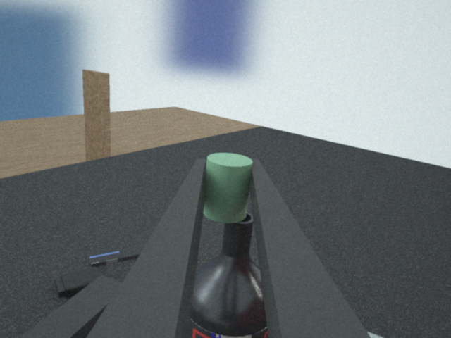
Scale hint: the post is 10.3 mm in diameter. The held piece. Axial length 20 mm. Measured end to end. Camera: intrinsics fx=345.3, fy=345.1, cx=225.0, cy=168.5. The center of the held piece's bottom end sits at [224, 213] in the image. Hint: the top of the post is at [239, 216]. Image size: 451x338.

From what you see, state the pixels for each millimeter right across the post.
2.8

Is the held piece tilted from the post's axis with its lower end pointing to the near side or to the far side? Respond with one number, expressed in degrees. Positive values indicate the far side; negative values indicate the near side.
0

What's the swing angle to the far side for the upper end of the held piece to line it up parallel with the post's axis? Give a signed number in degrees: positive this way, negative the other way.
0

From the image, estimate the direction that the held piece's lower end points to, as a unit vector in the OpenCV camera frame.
[-0.09, 0.94, 0.32]

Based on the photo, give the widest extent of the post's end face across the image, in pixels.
29

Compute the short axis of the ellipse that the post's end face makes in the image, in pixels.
13

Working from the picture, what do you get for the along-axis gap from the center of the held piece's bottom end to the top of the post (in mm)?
3

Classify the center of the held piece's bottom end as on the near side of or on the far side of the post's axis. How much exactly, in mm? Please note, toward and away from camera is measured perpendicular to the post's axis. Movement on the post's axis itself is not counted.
4 mm to the near side

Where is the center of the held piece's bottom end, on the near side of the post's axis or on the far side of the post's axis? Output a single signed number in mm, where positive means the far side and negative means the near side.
-4

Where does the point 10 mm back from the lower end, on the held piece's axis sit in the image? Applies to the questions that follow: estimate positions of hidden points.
[227, 186]

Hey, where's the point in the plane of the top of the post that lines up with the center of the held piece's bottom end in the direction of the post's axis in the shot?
[223, 220]
